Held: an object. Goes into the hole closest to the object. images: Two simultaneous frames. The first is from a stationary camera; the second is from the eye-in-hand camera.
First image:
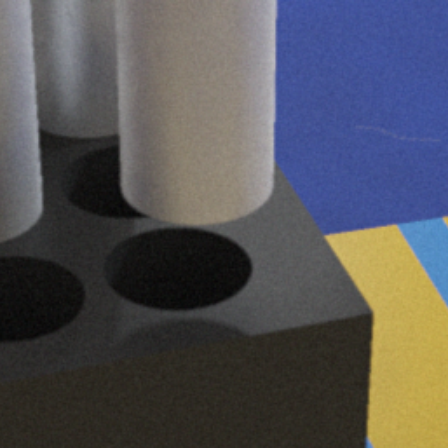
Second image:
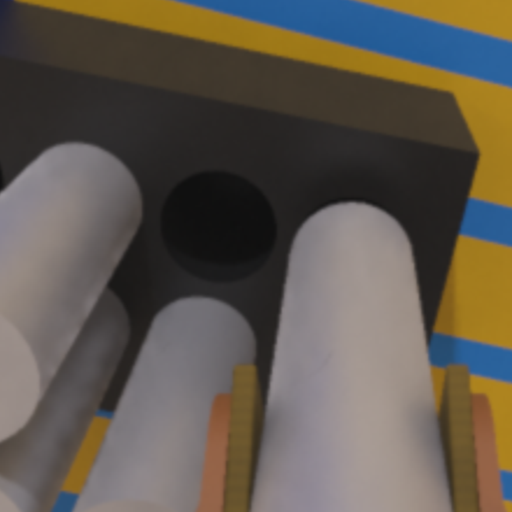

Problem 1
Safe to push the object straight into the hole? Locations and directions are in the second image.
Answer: Not yet. Shift the object 3 mm farther from the camera. Then guide it straight in.
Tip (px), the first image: (197, 183)
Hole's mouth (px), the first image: (177, 267)
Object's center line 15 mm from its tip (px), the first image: (196, 81)
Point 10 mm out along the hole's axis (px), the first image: (176, 204)
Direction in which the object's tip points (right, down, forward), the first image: [0.01, 0.79, 0.61]
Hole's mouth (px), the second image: (350, 253)
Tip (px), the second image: (351, 262)
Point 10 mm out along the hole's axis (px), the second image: (350, 274)
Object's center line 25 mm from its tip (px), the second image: (351, 326)
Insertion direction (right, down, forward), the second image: [0.00, -0.49, 0.87]
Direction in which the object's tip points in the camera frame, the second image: [0.00, -0.49, 0.87]
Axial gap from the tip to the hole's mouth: 12 mm
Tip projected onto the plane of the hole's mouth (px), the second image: (351, 237)
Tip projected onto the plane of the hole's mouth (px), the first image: (197, 262)

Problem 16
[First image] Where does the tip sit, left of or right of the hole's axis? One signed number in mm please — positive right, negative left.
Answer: 3

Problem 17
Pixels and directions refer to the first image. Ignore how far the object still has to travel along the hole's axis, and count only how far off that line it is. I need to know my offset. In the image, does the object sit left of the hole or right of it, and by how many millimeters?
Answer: Right of it, 3 mm

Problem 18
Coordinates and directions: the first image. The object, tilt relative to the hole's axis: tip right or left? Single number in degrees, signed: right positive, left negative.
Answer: 0
